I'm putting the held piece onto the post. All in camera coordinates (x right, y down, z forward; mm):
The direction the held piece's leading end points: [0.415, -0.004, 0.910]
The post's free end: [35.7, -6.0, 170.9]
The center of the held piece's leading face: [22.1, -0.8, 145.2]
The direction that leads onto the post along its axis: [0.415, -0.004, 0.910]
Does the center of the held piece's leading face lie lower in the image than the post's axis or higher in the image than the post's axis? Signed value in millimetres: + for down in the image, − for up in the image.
5.1

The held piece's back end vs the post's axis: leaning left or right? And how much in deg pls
0°

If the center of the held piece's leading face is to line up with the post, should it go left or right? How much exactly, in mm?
Right, 1.7 mm
